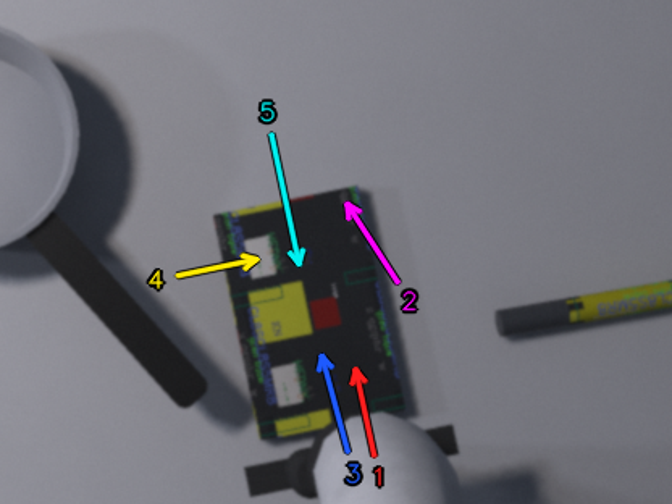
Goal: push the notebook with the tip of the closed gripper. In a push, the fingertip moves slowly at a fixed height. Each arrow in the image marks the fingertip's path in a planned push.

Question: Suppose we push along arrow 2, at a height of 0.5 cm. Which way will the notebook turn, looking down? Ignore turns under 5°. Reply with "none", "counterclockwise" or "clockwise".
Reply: counterclockwise
